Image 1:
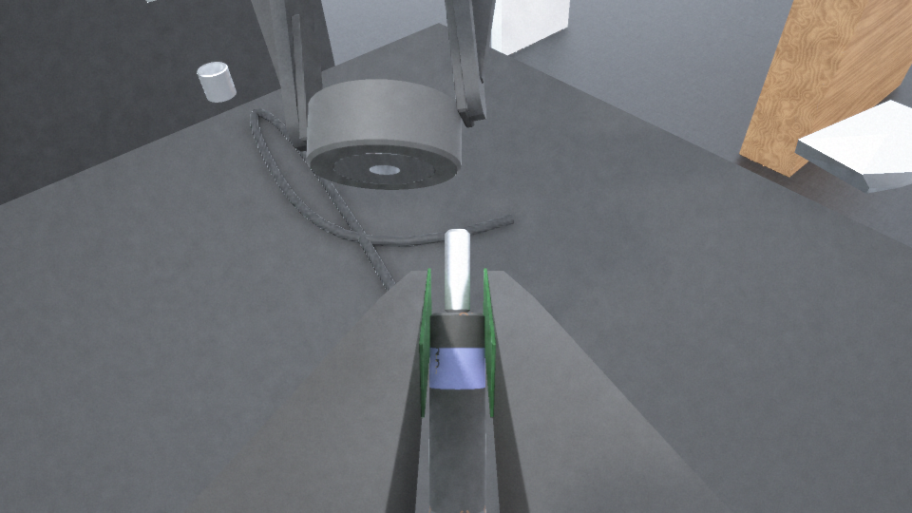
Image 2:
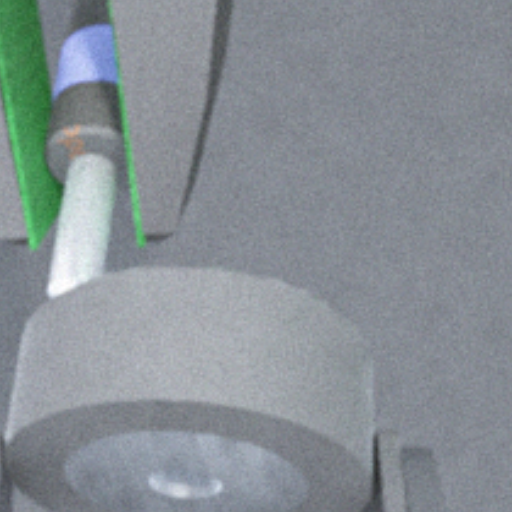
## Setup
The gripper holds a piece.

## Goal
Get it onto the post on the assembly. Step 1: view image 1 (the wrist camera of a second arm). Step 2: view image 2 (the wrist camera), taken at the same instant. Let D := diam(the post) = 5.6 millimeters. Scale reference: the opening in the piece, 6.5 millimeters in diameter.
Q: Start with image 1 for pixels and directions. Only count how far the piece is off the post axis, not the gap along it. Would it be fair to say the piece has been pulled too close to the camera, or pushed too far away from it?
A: pulled

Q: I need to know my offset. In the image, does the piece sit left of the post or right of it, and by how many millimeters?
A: Left of it, 15.8 mm

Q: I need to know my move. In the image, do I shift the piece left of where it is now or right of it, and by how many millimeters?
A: Right of it, 15.8 mm

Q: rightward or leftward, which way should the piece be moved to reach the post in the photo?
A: rightward
